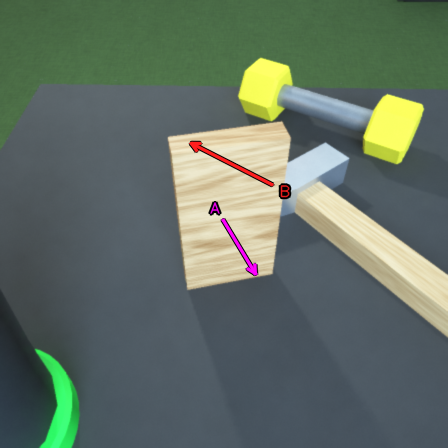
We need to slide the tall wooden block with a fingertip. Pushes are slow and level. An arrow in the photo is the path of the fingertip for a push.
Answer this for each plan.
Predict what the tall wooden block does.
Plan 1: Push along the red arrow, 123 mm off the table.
It starts to tip over.
